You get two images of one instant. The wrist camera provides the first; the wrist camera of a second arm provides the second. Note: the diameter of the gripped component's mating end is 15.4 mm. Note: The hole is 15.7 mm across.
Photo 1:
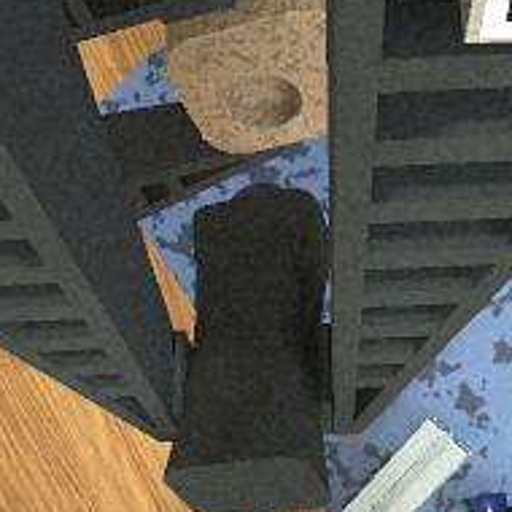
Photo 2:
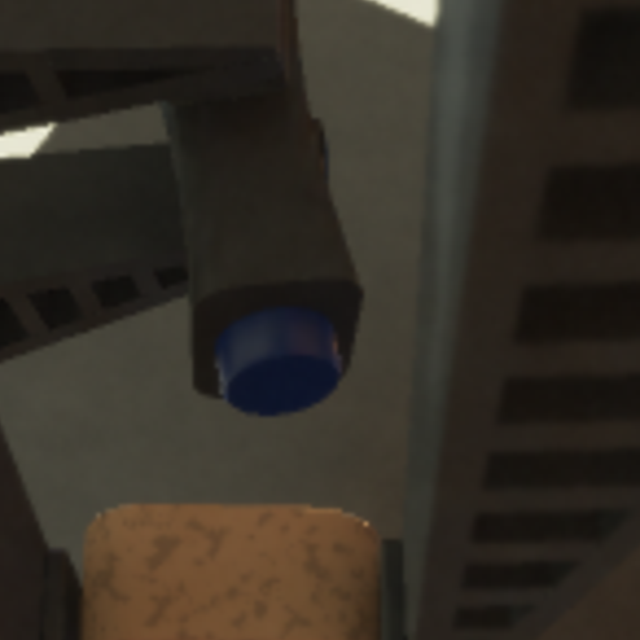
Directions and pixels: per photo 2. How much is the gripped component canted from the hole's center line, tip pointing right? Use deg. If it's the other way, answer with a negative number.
8.7

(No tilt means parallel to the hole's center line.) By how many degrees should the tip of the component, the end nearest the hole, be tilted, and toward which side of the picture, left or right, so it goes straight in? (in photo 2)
8.7° to the left
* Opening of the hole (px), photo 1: (263, 103)
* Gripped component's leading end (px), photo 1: (265, 209)
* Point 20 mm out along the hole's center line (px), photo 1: (264, 183)
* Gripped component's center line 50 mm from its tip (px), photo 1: (252, 421)
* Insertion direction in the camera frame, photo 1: [-0.02, -0.95, 0.32]
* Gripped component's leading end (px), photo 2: (282, 386)
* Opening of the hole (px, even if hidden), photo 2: (255, 562)
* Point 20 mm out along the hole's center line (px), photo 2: (256, 416)
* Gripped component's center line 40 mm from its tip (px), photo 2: (236, 122)
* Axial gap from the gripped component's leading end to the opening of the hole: 23.8 mm
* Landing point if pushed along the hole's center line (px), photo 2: (282, 560)
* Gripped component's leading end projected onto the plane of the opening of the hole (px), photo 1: (264, 115)

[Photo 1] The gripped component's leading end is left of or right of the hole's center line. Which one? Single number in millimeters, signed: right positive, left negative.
0.2

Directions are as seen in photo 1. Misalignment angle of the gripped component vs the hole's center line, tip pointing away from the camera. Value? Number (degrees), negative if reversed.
8.1
